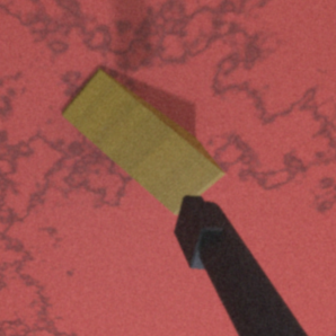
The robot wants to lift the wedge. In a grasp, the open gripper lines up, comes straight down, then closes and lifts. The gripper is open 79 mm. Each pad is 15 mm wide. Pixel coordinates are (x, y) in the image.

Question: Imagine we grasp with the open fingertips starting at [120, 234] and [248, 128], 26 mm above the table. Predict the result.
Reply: It's held firmly, and lifts cleanly.
